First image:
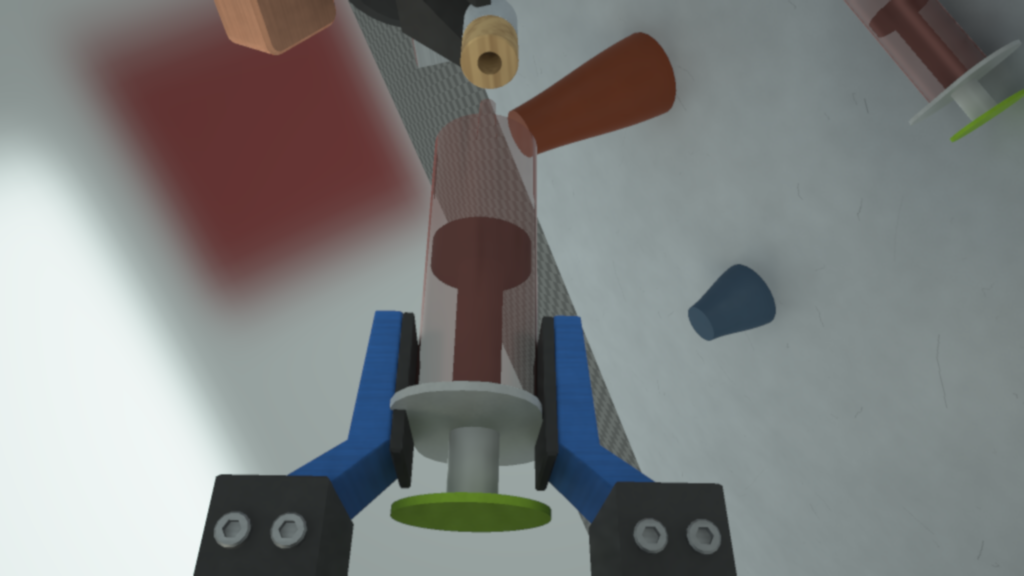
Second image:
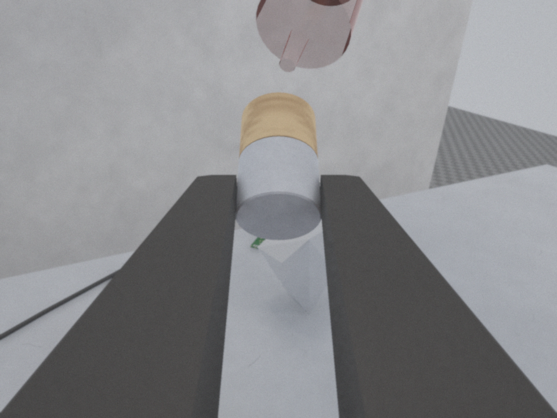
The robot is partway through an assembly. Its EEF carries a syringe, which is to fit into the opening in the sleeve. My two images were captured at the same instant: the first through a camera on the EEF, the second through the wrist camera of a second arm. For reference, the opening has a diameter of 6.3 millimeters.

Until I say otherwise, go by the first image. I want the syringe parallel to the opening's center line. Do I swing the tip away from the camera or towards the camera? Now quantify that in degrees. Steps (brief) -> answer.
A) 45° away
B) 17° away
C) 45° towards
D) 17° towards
If it were straight, the syringe would be seen about 30° from end-on
It's seen about 47° from end-on
Its rear end leans 47 - 30 = 17° away from the camera, so its tip points towards the camera
Answer: B
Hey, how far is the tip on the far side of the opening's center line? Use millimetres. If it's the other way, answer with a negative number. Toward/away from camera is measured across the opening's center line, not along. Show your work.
The first image: tip at (487, 104), opening at (489, 63)
The second image: tip at (287, 65), opening at (278, 119)
Let g be the gap along the axis, d the offset away from the first image's camera, and s the offset to the right in the first image
s ≈ -0.2 mm
In the first image it looks 9.4 mm out along the axis: 0.46 g + 0.89 d = 9.4
In the second image it looks 11.9 mm out along the axis: 0.69 g + 0.09 d - 0.71 s = 11.9
Solving: g = 16.8 mm, d = 1.9 mm
Answer: 1.9
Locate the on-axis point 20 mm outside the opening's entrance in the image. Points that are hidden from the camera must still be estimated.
(488, 104)
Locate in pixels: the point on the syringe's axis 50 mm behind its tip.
(480, 287)
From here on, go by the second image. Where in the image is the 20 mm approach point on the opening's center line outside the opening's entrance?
(278, 57)
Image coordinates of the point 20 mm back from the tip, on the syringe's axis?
(309, 12)
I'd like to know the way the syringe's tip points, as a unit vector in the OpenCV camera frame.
[-0.28, 0.81, -0.51]
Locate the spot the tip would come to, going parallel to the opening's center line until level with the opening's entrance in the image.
(287, 118)
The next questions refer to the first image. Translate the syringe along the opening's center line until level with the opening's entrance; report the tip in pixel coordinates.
(488, 70)
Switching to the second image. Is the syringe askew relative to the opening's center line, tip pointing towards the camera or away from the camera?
away
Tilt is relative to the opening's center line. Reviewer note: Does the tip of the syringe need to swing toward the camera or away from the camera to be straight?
The tip needs to swing 2° toward the camera.
